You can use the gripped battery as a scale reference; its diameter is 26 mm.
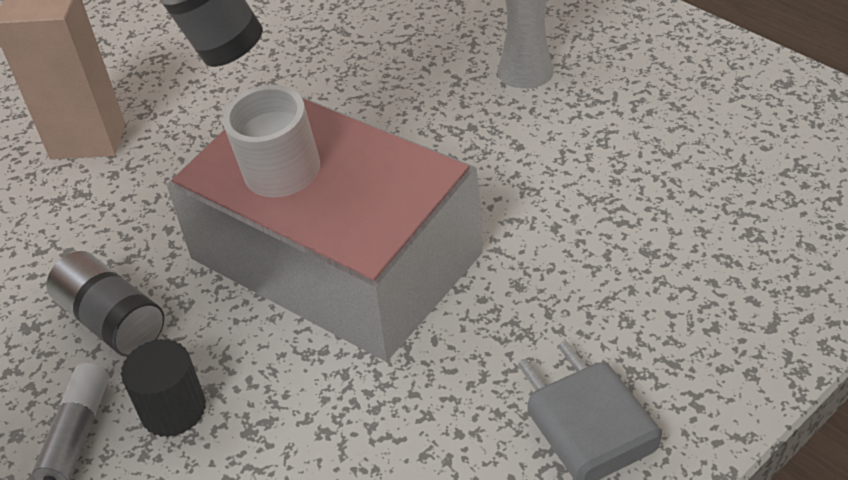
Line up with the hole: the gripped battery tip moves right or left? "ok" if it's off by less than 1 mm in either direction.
Right

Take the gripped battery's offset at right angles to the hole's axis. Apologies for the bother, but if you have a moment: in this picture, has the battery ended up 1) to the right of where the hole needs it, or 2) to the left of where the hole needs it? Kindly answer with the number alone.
2

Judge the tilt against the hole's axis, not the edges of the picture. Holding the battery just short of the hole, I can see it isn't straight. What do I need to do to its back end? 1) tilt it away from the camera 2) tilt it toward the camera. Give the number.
2

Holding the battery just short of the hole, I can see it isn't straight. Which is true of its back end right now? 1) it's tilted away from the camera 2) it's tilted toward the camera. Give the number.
1

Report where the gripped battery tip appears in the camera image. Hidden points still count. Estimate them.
[233, 44]

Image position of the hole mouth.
[263, 112]

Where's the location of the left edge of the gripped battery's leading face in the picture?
[204, 61]

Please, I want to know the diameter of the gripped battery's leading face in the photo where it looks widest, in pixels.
69

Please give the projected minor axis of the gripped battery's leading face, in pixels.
30

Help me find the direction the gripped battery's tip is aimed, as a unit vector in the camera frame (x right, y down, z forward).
[0.40, 0.65, 0.64]

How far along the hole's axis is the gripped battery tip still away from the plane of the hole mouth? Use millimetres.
35.6 mm

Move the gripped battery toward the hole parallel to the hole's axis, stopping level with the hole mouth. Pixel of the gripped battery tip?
[256, 113]
